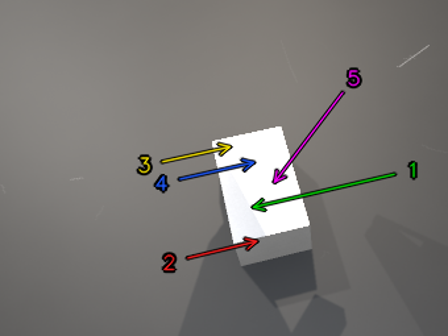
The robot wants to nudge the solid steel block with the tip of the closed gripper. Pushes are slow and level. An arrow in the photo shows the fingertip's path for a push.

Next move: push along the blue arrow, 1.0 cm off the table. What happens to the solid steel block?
It slides, and turns clockwise by about 35° (seen from above).
